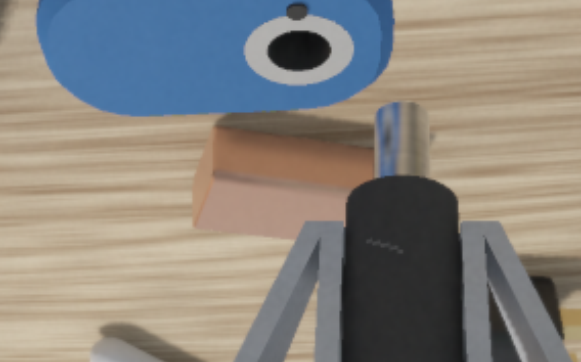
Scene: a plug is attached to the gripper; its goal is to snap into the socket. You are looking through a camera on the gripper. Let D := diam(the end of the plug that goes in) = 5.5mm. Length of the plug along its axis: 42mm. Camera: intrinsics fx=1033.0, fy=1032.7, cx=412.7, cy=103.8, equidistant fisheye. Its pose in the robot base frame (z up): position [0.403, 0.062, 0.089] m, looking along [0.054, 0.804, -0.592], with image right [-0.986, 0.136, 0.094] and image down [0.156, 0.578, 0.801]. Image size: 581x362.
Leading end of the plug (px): [402, 111]
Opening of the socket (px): [299, 50]
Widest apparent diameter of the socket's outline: 64 px
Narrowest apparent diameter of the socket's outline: 41 px
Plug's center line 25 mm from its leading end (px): [402, 341]
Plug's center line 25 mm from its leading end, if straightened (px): [427, 339]
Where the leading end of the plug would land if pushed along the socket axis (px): [399, 90]
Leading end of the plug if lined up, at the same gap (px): [299, 72]

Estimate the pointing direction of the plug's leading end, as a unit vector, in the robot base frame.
[-0.09, 0.01, -1.00]

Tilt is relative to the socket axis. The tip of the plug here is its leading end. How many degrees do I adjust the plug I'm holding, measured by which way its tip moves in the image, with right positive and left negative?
-5°

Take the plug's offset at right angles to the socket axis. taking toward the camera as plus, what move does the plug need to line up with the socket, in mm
+7.5 mm

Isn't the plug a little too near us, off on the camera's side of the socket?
No

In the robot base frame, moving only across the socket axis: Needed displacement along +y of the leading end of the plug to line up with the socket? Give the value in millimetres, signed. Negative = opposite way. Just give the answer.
-8.7

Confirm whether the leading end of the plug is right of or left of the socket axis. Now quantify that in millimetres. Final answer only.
Right, 9.7 mm

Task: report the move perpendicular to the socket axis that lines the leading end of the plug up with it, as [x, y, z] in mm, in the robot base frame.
[8.5, -8.7, 0.0]
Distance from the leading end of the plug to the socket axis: 12.2 mm
